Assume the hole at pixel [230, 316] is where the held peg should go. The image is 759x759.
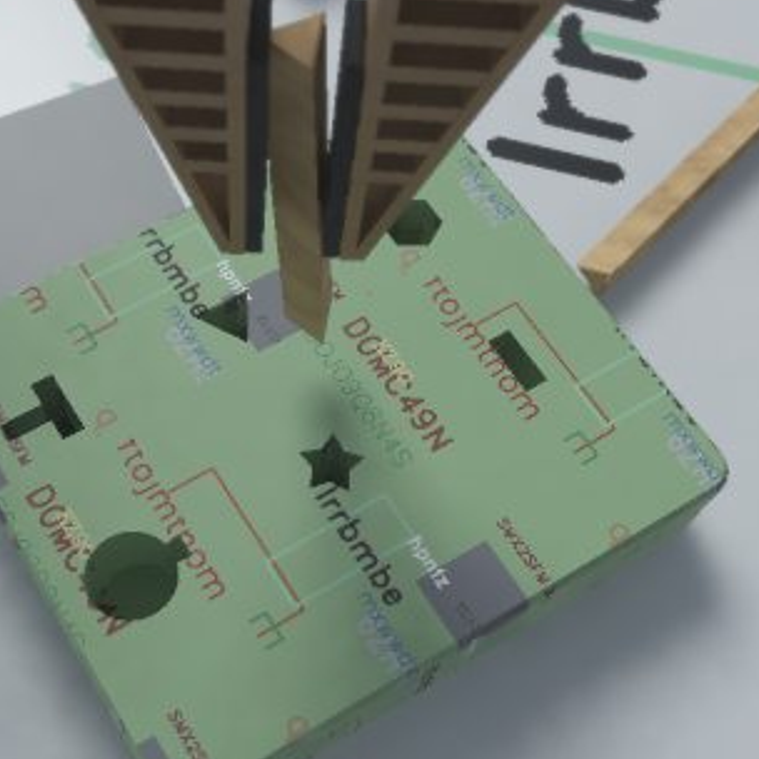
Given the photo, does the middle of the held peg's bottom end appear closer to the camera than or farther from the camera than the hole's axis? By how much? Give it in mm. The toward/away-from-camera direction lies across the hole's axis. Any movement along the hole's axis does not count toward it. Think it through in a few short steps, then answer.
Lower end at (313, 321), hole at (230, 316)
Gap along the axis ≈ 8.8 mm
Pushed straight in, it lands at (311, 352)
Its miss has a component of 35.9 px closer to the camera
Scale that way ≈ 5.62 px/mm
Offset = 35.9 / 5.62 = 6.4 mm
=> Closer, 6.4 mm
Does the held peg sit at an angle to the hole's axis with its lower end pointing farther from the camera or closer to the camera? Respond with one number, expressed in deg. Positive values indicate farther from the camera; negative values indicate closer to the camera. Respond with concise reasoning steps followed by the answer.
If it were straight, the held peg would be seen about 32° from end-on
It's seen about 27° from end-on
Its upper end leans 32 - 27 = 5° closer to the camera, so its lower end points farther from the camera
=> 5
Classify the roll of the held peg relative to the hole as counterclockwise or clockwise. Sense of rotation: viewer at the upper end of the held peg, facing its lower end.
Clockwise
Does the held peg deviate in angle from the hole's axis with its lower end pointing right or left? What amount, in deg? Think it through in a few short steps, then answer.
Lower end at (313, 321)
50 mm back along its center line: (300, 95)
If it were straight, that would be at (330, 59)
The difference has a component of 30.1 px left
At about 9.63 px/mm, that's 30.1 / 9.63 = 3.1 mm
Its upper end leans asin(3.1 / 50) = 4° that way, so its lower end points right
=> Right, 4°
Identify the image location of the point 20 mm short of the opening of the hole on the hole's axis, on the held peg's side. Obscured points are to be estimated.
(225, 237)
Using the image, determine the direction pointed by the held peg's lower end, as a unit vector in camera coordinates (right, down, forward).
[0.06, 0.24, 0.97]
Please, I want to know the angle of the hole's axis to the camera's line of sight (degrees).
32°
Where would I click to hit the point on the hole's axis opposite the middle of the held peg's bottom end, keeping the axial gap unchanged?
(228, 284)
